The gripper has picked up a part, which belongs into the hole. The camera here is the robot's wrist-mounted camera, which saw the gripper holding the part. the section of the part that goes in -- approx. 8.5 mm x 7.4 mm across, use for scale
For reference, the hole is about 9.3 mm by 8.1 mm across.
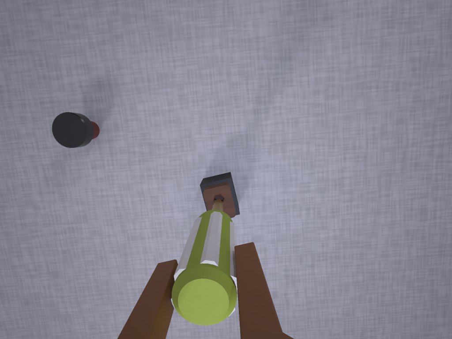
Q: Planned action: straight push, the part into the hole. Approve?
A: Yes. It's lined up and straight, so slide it straight in.
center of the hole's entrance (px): (218, 199)
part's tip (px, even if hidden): (218, 203)
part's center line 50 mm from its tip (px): (214, 226)
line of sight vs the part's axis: 17°
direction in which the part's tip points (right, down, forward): [0.01, -0.16, 0.99]
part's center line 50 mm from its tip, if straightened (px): (215, 226)
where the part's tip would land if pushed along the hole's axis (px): (218, 199)
